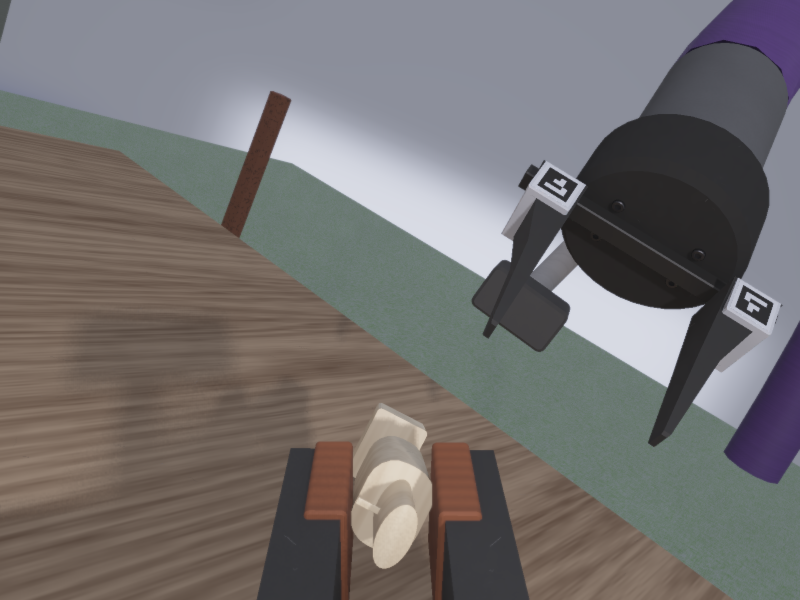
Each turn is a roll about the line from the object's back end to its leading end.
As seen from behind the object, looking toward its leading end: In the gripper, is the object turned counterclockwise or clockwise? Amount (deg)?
27° clockwise

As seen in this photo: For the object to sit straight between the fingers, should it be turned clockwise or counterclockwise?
Counterclockwise

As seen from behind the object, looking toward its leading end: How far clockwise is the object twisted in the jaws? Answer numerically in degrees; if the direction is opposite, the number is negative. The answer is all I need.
27

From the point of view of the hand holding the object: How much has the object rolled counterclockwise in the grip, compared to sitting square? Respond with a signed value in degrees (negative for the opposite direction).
-27

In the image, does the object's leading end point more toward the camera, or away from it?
Away
